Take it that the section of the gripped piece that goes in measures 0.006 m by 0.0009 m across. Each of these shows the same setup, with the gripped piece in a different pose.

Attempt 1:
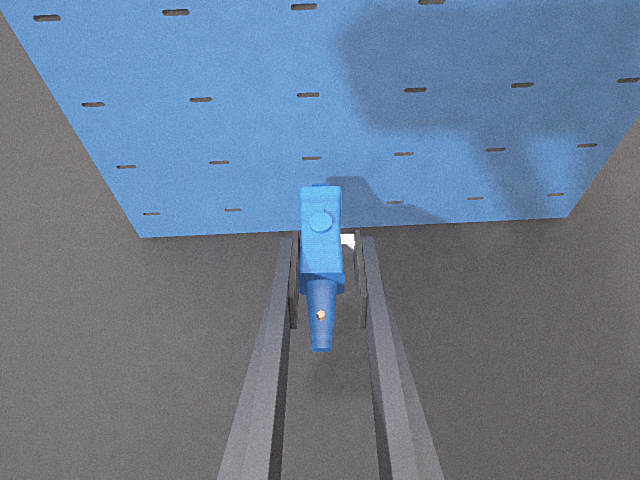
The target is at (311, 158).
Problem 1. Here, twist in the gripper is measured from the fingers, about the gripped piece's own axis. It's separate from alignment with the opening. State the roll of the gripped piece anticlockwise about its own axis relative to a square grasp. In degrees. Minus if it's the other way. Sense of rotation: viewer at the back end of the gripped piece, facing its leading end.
0.0
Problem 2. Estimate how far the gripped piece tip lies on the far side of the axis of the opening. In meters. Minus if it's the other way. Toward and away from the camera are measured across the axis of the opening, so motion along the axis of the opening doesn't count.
0.0033
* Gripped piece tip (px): (321, 184)
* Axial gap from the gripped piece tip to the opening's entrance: 0.0091 m

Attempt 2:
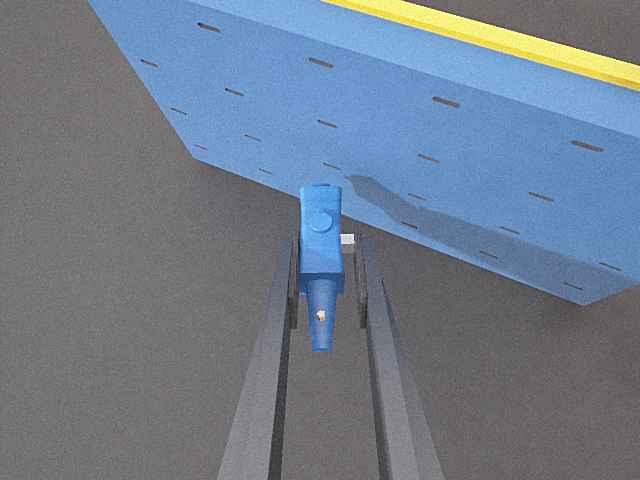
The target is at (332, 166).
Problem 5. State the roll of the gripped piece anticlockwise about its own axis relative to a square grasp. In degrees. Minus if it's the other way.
0.0
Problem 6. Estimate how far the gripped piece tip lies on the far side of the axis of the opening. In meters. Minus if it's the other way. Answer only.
-0.0044
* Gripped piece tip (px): (321, 184)
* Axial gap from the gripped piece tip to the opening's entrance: 0.0097 m

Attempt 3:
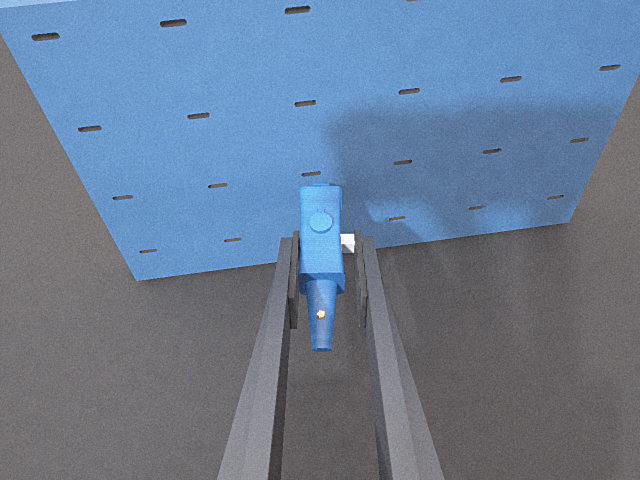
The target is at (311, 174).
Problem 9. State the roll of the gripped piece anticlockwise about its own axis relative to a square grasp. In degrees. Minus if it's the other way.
0.0
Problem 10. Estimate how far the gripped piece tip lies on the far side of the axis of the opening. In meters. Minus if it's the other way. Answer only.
0.0022
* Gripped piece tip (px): (321, 184)
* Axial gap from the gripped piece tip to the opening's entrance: 0.0038 m

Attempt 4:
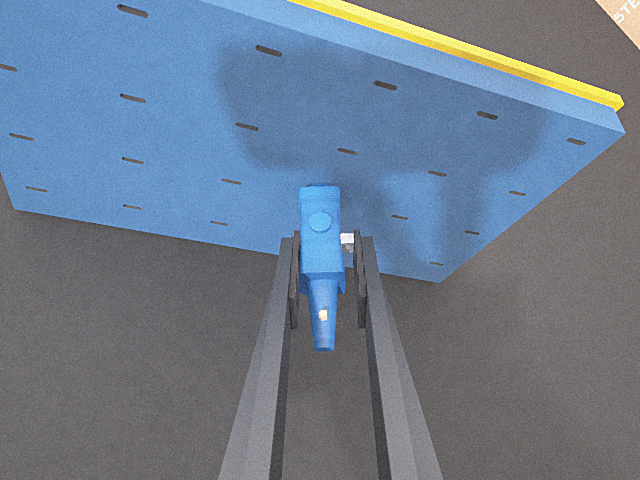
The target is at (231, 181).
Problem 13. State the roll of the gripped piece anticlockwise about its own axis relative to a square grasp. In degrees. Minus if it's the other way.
0.0
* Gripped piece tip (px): (319, 184)
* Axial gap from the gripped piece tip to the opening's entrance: 0.0007 m

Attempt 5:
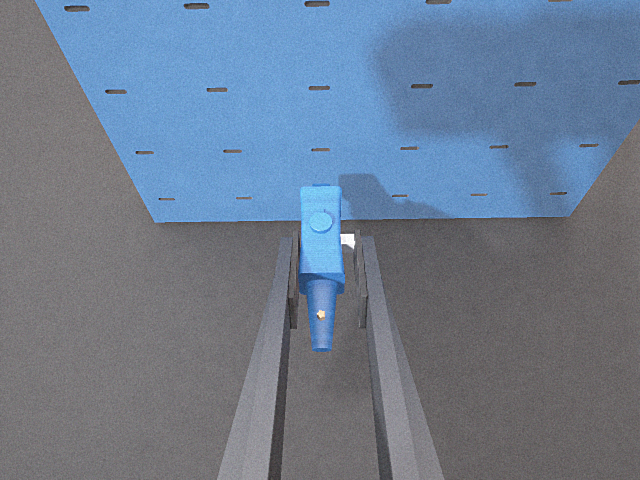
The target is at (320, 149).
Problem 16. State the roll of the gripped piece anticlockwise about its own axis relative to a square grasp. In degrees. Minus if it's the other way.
0.0
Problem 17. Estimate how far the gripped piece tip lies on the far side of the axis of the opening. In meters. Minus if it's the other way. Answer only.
0.0000
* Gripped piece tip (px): (321, 184)
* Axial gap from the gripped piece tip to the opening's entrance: 0.0161 m

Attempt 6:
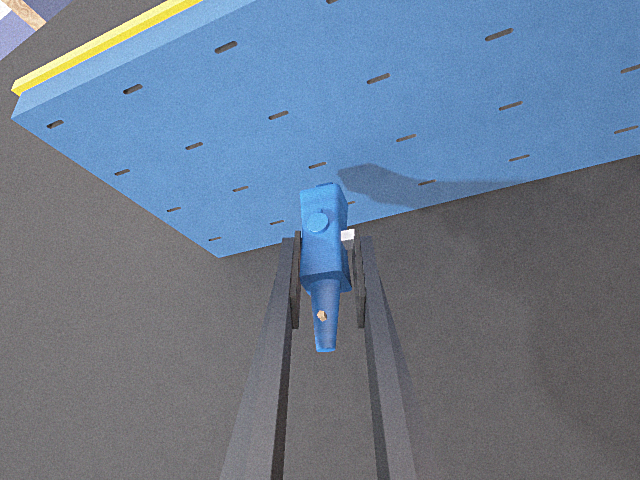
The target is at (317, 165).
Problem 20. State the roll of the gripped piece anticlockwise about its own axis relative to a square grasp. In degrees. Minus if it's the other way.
16.8
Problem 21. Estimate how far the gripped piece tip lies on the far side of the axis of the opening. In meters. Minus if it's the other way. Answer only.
0.0002
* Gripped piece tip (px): (324, 184)
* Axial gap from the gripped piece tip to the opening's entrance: 0.0079 m

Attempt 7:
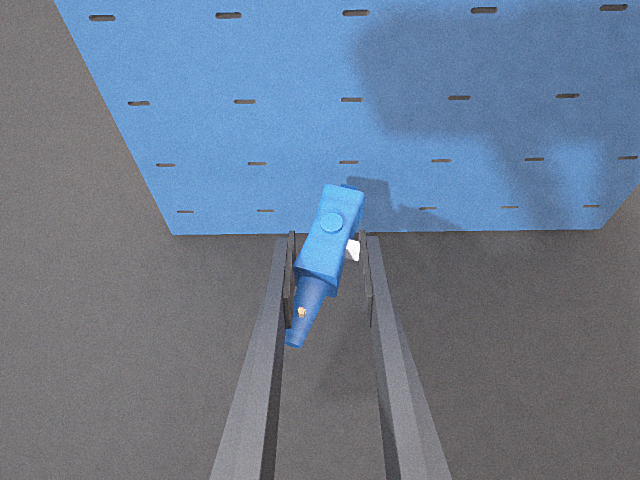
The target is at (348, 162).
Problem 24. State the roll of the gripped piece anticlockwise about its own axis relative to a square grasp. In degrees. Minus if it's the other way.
0.1
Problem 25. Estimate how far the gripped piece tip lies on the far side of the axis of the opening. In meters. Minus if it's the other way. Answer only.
0.0016
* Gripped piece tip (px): (349, 185)
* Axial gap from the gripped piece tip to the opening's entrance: 0.0092 m

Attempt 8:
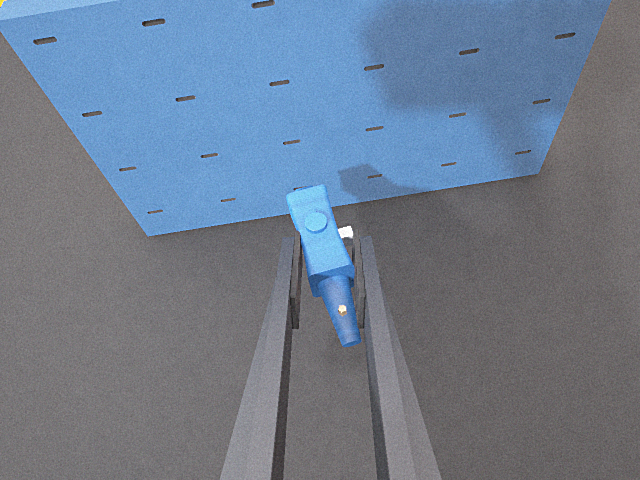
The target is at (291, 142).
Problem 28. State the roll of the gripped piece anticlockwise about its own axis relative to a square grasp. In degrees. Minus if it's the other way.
6.0
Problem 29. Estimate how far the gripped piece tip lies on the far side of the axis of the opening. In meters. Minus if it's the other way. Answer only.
-0.0037
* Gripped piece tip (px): (304, 188)
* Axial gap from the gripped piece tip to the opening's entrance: 0.0268 m
